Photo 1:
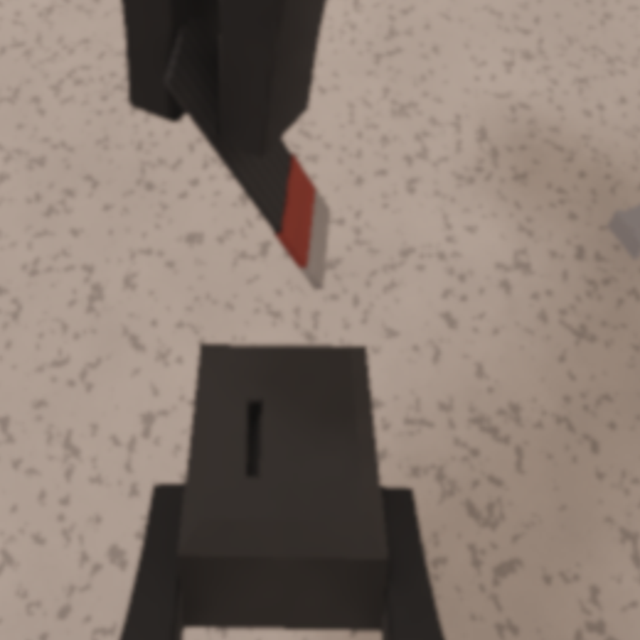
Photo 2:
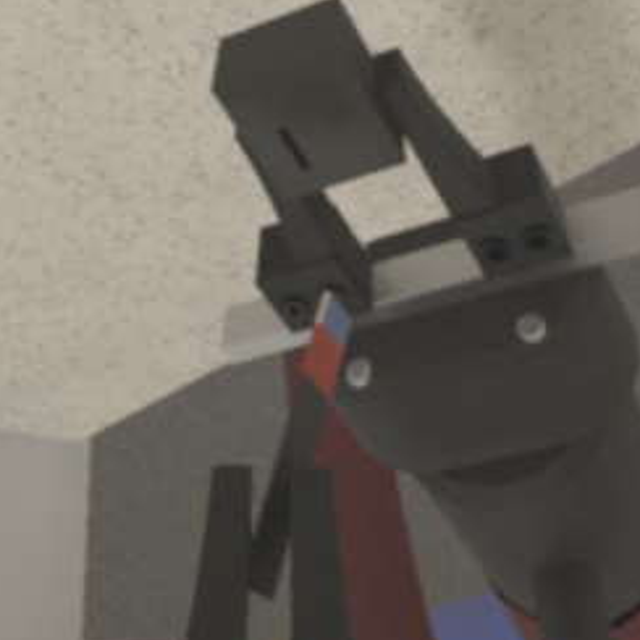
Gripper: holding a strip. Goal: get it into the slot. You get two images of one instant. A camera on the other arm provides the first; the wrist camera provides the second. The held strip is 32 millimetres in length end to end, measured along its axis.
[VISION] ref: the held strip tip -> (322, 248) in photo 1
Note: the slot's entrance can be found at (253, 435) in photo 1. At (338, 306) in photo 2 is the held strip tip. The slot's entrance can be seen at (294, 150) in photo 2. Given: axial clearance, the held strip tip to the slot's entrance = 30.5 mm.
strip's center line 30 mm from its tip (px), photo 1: (188, 54)
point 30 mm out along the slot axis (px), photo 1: (250, 244)
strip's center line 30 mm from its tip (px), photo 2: (261, 575)
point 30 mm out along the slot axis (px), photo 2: (284, 312)
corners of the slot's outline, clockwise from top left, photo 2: (277, 131), (284, 128), (310, 168), (303, 171)
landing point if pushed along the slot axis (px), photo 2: (338, 140)
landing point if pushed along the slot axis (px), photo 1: (317, 444)
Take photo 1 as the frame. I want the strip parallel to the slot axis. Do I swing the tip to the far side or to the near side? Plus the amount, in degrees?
near side, 12°
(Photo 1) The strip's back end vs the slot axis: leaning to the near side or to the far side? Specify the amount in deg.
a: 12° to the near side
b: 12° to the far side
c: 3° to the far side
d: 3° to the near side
a
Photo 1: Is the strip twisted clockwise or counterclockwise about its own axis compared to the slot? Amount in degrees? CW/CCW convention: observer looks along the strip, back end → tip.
clockwise, 10°
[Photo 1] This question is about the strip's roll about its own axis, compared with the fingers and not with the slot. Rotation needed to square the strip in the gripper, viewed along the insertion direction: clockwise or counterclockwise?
Clockwise
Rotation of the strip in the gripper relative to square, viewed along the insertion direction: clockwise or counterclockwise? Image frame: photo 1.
Counterclockwise
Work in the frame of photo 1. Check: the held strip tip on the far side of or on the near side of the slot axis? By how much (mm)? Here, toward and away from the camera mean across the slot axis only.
near side, 0.9 mm
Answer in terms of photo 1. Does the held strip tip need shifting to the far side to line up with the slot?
yes
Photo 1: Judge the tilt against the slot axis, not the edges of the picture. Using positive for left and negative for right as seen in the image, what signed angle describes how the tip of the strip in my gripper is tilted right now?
-24°
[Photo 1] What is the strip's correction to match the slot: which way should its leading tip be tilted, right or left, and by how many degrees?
Left, 24 degrees
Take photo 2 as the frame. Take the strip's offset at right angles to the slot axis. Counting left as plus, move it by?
7.1 mm
